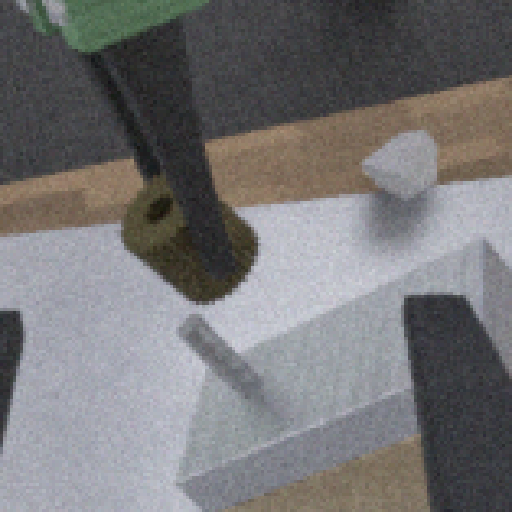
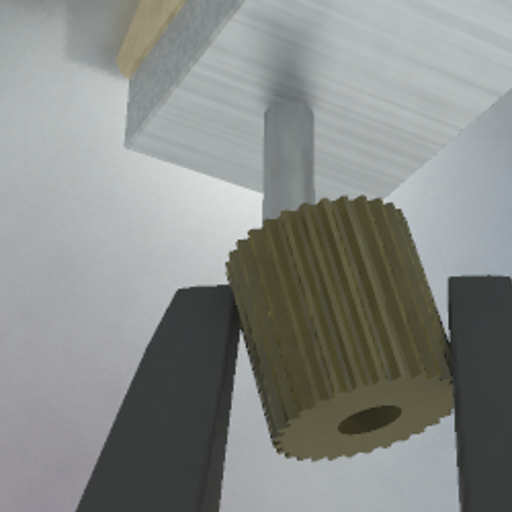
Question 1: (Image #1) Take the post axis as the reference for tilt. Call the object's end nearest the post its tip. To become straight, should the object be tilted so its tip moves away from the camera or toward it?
It should be tilted so its tip moves toward the camera.

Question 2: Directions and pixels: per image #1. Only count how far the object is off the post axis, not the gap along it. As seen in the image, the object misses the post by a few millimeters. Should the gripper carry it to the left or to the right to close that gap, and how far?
To the left, 15 mm

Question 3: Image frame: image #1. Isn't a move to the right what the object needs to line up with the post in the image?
No

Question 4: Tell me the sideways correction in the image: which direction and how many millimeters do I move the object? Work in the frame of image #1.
Left, 15 mm
